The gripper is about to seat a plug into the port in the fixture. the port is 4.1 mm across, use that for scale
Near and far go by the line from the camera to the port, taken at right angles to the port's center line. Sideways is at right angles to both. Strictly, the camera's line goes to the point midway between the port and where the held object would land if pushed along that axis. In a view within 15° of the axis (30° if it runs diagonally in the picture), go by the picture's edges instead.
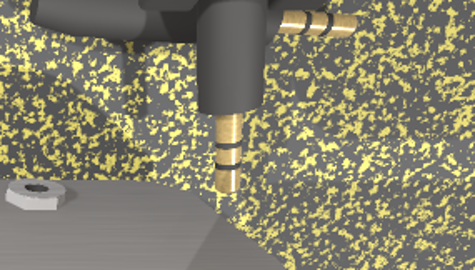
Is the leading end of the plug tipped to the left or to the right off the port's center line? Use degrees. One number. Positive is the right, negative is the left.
13
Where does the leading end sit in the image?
(227, 190)
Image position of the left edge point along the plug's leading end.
(218, 191)
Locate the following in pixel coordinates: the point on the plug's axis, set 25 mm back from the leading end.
(230, 30)
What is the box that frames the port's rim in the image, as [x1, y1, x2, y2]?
[24, 183, 48, 192]
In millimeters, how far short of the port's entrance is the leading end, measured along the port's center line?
2 mm
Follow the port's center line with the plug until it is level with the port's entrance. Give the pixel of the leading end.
(224, 200)
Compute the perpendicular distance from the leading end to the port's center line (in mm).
30 mm
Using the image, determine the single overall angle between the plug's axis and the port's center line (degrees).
14°
